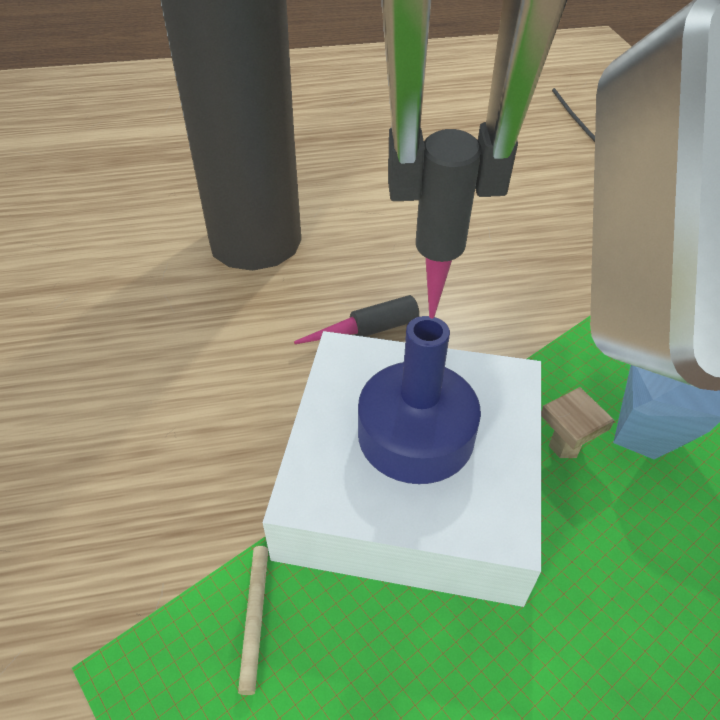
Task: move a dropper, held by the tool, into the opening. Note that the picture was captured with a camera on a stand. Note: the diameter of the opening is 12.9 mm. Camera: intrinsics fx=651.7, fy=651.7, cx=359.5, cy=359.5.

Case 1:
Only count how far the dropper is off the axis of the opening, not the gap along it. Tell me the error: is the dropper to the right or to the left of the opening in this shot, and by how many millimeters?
To the right, 0.9 millimeters

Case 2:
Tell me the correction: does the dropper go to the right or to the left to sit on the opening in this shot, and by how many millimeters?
To the left, 0.9 millimeters

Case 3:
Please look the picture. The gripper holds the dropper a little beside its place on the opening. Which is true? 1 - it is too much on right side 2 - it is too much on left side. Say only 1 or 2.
1

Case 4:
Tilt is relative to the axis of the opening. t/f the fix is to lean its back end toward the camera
false

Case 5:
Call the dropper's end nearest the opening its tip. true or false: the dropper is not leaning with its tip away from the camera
false

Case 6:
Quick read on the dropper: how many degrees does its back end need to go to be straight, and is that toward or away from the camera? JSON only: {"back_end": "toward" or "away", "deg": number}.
{"back_end": "away", "deg": 8}

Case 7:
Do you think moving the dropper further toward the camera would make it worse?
No
